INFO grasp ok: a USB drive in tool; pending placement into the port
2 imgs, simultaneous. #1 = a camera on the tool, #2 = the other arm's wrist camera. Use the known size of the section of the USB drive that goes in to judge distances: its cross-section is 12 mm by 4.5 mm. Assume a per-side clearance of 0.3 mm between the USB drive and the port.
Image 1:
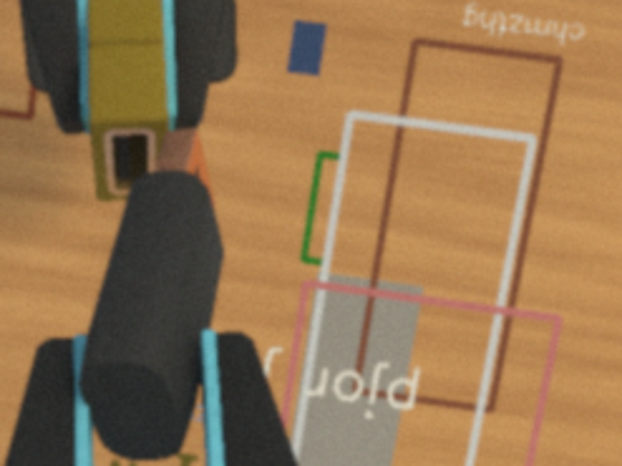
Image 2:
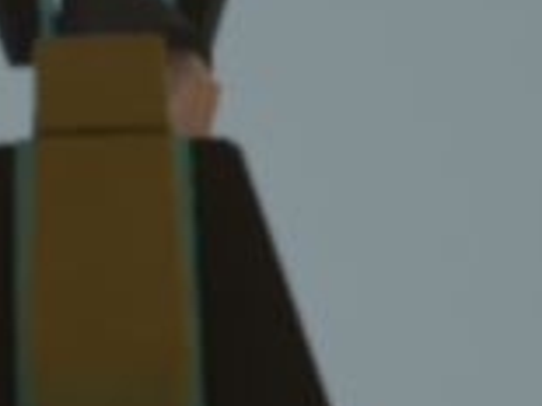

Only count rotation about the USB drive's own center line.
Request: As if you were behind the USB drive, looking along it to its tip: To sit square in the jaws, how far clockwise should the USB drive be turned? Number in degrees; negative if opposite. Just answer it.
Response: 13

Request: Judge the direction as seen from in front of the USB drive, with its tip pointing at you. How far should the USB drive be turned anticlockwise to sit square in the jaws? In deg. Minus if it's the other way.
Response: 13

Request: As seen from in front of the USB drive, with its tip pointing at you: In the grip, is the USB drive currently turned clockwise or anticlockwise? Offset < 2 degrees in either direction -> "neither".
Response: Clockwise
